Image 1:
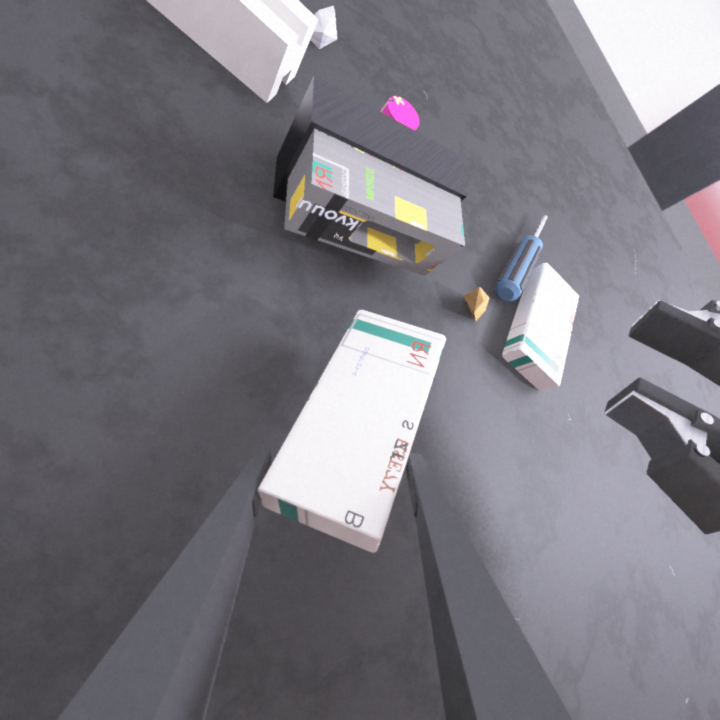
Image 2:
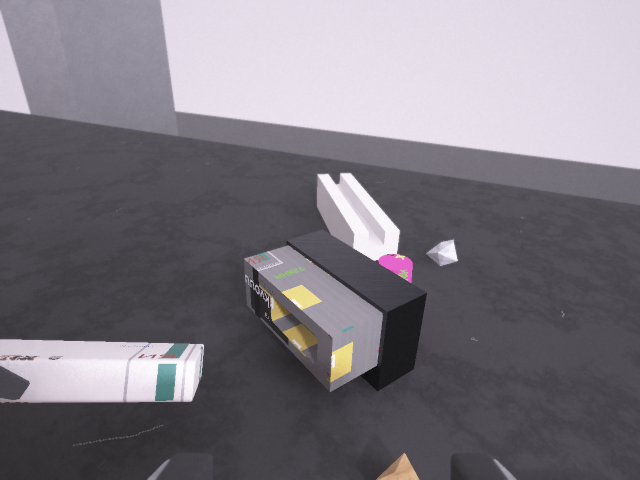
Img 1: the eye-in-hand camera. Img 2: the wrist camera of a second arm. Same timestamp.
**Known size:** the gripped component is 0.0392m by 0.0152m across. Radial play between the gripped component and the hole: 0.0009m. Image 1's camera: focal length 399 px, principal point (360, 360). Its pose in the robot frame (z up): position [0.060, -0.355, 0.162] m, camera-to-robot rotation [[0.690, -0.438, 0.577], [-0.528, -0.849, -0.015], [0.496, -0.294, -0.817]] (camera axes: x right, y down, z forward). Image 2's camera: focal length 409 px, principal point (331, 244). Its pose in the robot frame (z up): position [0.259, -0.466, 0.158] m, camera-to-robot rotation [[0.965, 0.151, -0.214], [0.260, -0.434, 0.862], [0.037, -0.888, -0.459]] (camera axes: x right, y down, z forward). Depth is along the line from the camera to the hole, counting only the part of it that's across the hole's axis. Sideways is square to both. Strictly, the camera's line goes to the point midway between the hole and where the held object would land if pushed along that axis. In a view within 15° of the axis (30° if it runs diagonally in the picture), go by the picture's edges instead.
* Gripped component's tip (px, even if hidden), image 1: (399, 333)
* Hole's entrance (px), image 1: (393, 243)
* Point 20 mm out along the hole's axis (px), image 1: (394, 280)
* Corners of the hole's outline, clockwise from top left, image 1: (365, 218), (438, 247), (417, 264), (347, 240)
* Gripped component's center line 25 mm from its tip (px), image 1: (381, 375)
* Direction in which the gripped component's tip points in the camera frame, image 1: [0.35, -0.70, 0.62]
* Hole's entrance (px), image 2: (292, 328)
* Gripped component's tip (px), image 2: (198, 369)
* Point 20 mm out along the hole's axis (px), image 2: (255, 344)
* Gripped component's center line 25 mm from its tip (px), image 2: (133, 369)
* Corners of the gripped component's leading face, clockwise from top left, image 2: (204, 344), (201, 375), (191, 401), (195, 362)
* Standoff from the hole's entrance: 47 mm
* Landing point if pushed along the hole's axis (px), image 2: (293, 328)
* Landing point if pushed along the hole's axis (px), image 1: (395, 243)
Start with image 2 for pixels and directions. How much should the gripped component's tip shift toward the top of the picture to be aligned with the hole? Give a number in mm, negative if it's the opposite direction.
0
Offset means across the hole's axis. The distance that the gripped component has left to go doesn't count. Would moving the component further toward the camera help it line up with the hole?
No
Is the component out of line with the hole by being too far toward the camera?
Yes
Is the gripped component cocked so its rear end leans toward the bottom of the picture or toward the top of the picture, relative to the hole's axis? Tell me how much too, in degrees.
25 degrees up
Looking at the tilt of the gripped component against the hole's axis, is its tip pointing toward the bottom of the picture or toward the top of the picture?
Down
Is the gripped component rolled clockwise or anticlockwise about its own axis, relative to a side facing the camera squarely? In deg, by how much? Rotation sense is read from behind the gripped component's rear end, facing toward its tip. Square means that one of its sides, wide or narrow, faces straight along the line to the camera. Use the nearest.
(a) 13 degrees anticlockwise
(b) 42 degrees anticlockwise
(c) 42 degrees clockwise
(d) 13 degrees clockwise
d
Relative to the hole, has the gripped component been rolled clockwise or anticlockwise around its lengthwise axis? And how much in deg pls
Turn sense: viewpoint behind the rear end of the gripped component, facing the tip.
29 degrees anticlockwise
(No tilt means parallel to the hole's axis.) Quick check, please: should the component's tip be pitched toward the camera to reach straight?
No
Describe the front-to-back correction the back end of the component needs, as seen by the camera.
Leaning toward the camera
